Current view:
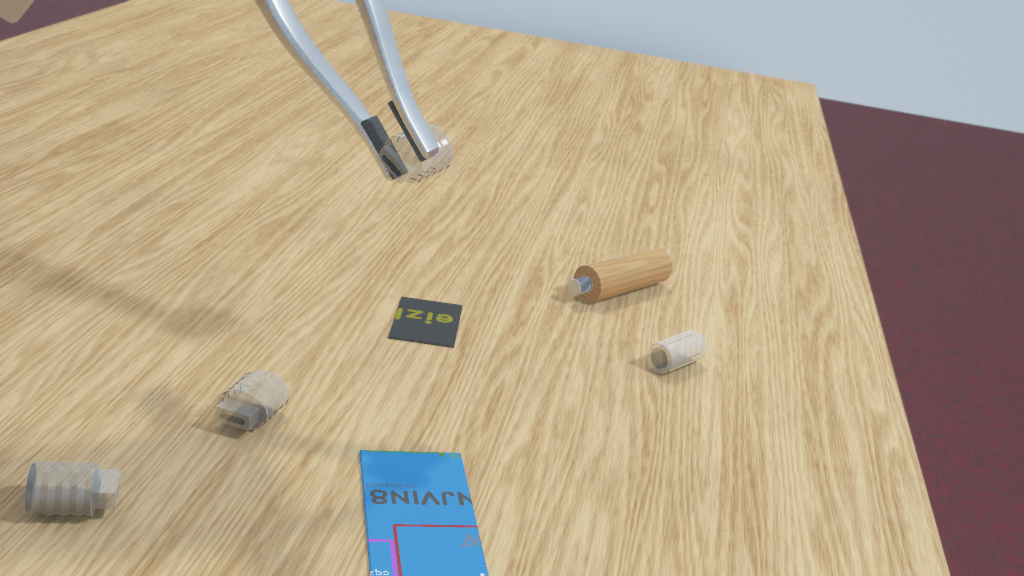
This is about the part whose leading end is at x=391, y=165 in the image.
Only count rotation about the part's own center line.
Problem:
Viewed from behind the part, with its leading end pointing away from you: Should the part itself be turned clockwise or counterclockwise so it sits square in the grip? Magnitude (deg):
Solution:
Counterclockwise, 18°

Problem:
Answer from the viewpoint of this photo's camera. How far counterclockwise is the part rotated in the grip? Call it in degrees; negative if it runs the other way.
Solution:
+18

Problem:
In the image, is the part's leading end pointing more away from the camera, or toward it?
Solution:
Toward

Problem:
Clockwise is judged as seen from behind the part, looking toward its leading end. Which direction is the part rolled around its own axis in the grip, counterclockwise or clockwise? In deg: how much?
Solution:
Clockwise, 18°
